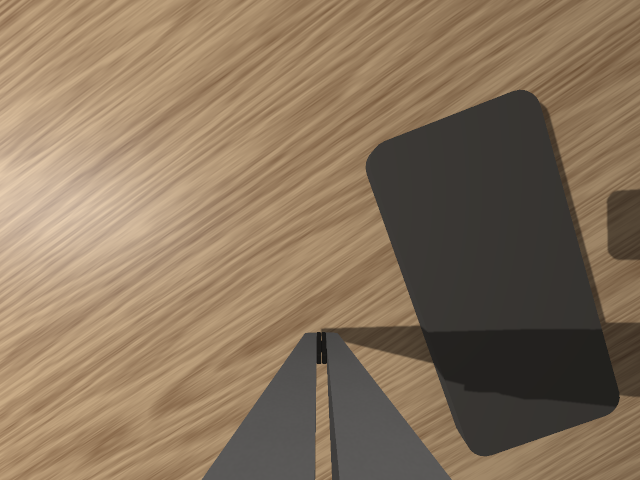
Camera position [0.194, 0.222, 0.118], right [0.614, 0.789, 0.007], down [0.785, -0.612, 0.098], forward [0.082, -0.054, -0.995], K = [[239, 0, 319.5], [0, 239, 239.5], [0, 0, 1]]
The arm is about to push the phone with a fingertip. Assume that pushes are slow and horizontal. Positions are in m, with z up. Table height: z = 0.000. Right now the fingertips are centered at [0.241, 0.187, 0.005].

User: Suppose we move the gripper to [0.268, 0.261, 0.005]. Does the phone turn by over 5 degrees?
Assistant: No.

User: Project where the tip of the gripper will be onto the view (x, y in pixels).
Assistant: [474, 288]

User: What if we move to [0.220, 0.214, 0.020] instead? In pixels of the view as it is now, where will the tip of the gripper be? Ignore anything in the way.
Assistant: [341, 279]
